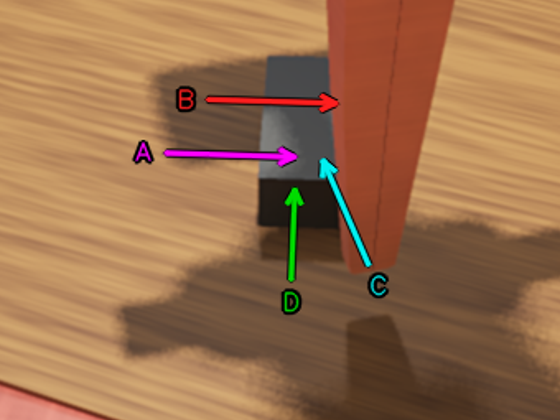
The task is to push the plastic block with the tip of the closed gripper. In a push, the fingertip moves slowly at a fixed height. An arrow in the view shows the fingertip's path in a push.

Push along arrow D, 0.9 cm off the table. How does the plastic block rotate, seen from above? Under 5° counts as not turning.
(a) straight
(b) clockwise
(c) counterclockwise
a
